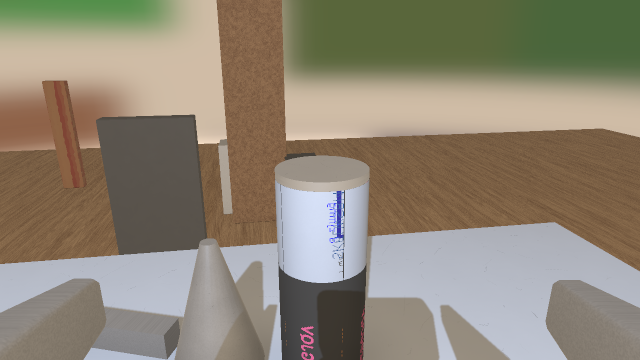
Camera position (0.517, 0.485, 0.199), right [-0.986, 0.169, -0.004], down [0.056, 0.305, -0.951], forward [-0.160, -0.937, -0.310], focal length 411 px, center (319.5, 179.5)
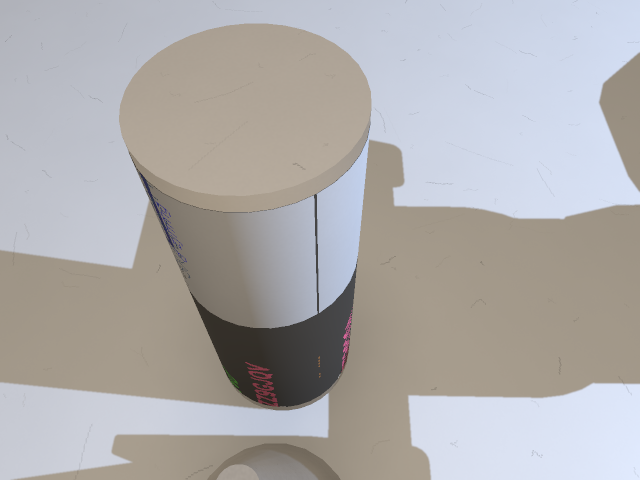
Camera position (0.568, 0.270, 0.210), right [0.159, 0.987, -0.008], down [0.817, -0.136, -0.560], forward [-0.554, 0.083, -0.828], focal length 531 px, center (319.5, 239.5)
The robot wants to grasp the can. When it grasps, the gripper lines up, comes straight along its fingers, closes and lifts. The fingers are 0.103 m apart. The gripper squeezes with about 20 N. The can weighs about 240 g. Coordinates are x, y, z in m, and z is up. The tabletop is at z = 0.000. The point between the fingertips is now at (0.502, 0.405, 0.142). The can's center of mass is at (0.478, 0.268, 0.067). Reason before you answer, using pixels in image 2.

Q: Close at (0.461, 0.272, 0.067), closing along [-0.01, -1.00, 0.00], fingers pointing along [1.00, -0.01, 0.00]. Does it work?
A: Open fingertips: (122, 236) and (428, 197)
Their height above the table: 0.067 m
Way in: clear.
The fingers overlap it by 0.009 m from their tips.
They meet a corner or a slope.
That's too steep for friction to hold.
Answer: No
